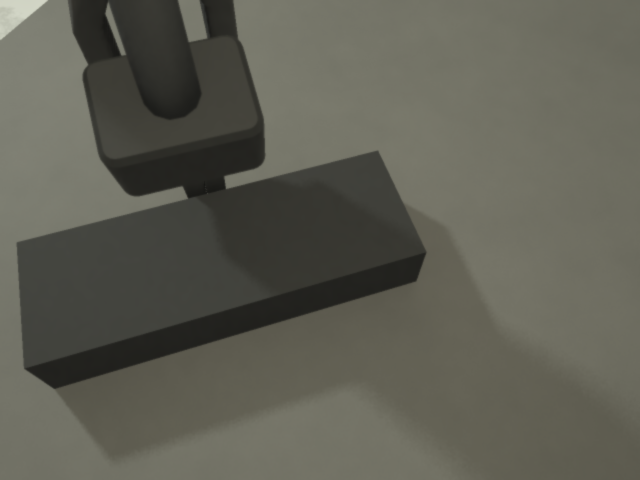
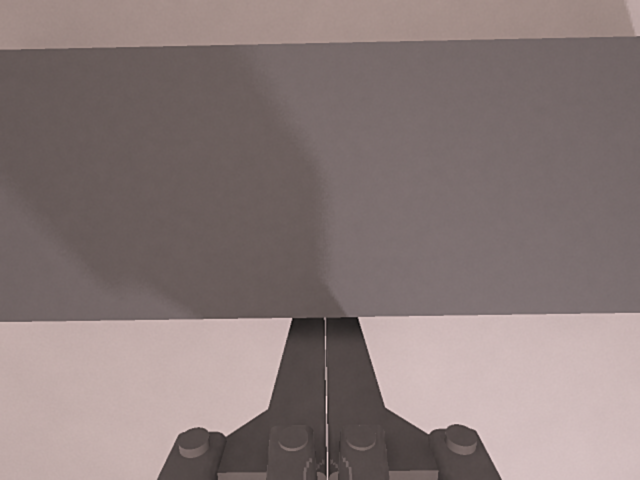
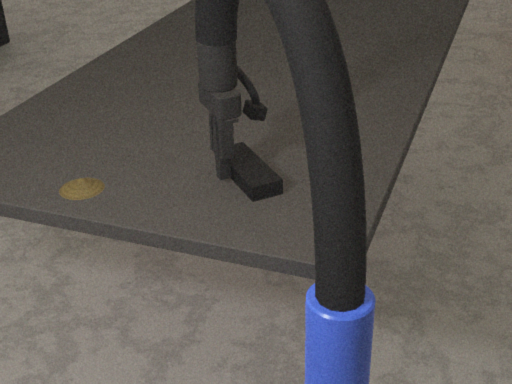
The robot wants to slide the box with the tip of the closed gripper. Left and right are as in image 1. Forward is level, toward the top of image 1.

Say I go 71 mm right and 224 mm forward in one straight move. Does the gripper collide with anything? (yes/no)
no
